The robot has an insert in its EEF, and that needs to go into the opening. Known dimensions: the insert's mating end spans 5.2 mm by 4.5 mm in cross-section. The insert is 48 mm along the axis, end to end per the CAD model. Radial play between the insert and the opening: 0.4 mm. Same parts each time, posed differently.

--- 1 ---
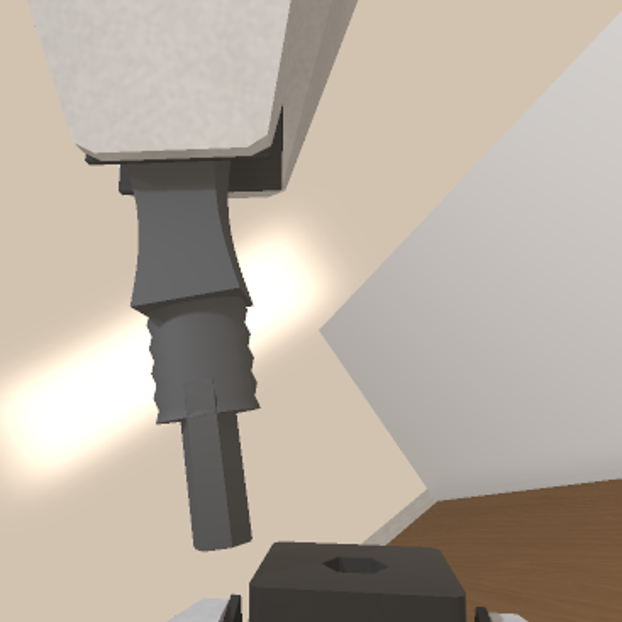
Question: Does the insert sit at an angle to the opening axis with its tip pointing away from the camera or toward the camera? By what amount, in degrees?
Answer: Toward, 3.8°
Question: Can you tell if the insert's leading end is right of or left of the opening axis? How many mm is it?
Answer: Left, 12 mm
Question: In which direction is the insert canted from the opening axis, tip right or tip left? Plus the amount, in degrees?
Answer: Right, 9.2°
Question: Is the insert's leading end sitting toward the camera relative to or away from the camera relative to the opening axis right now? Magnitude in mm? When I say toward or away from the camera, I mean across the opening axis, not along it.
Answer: Toward, 3 mm
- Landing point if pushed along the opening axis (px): [222, 571]

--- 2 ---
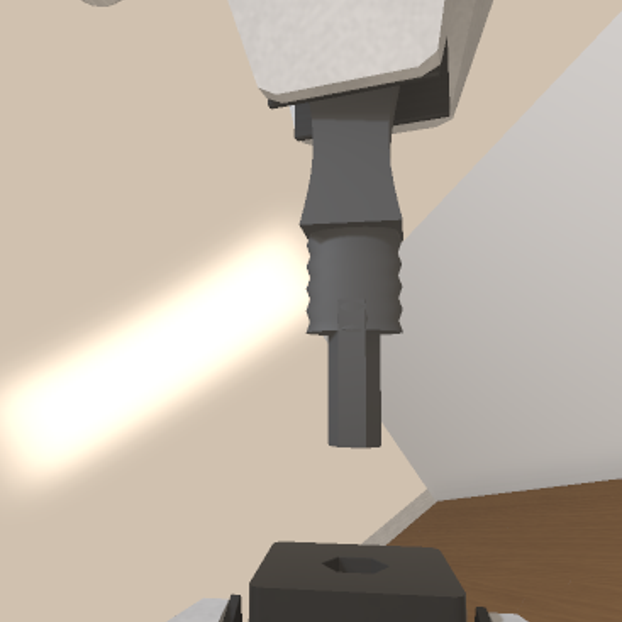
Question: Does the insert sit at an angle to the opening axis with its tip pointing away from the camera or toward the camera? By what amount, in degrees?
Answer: 0.0°
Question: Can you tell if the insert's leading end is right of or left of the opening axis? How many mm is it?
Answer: 0 mm
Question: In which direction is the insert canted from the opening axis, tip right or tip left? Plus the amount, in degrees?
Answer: 0.0°
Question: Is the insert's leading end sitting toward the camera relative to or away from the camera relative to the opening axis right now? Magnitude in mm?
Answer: Away, 2 mm
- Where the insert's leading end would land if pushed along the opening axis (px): [354, 557]

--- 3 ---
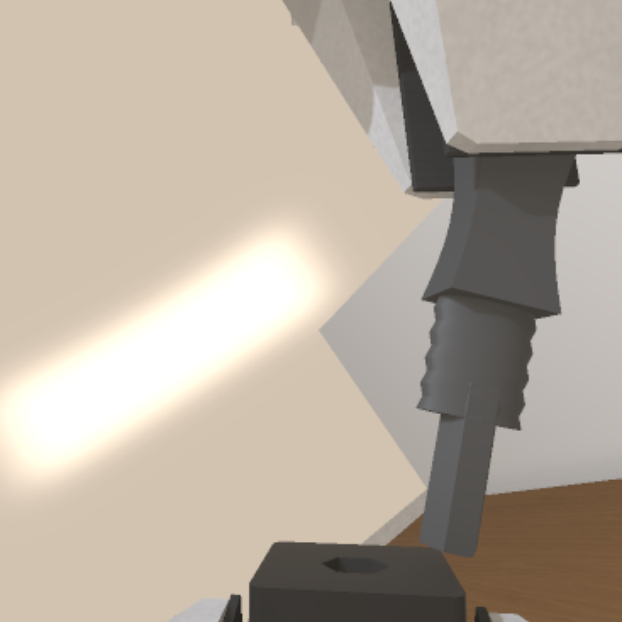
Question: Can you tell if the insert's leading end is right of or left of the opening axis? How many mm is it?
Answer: Right, 8 mm
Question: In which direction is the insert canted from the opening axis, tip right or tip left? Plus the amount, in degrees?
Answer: Left, 11.2°
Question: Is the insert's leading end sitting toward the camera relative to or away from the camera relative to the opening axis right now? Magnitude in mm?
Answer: Toward, 2 mm
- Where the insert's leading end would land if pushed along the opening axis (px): [448, 575]

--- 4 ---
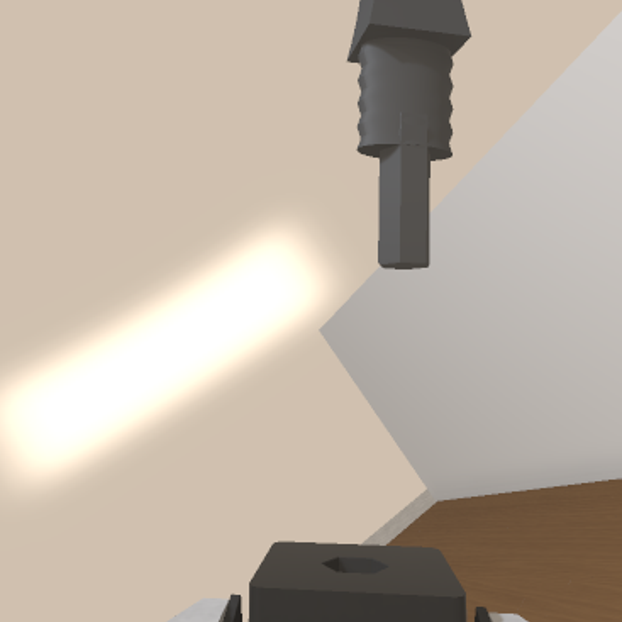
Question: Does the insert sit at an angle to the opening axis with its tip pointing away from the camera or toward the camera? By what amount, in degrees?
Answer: Away, 5.7°
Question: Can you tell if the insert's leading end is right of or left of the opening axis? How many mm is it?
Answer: Right, 5 mm
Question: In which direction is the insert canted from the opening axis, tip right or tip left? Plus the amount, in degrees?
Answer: Left, 1.4°
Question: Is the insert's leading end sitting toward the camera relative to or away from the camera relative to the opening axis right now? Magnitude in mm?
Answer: 0 mm
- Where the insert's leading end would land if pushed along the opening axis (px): [409, 567]

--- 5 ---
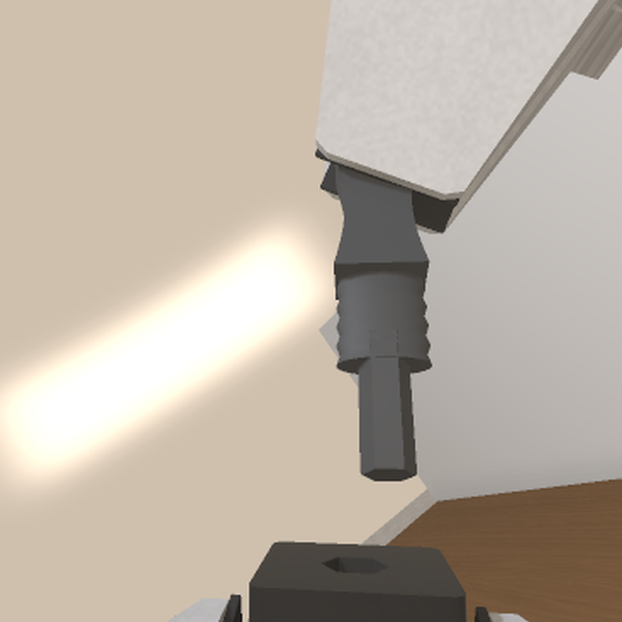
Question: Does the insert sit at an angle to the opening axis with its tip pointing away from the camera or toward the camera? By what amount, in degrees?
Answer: Toward, 21.3°
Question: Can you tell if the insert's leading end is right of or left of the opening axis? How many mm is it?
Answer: Right, 3 mm
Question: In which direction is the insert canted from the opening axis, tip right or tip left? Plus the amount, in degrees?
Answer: Right, 1.1°
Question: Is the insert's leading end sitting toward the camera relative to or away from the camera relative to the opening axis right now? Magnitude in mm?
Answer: 0 mm
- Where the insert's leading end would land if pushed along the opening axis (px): [389, 565]

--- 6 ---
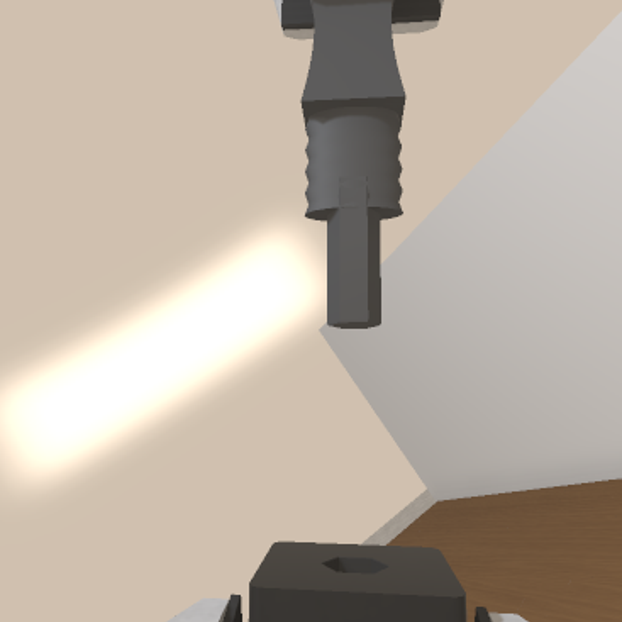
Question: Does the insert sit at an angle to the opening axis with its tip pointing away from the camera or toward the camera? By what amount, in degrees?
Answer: 0.0°
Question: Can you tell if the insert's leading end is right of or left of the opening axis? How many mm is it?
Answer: 0 mm
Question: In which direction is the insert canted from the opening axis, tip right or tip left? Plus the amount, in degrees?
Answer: 0.0°
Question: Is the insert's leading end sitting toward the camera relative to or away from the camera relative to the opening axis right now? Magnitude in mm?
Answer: 0 mm
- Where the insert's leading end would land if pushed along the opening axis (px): [355, 564]
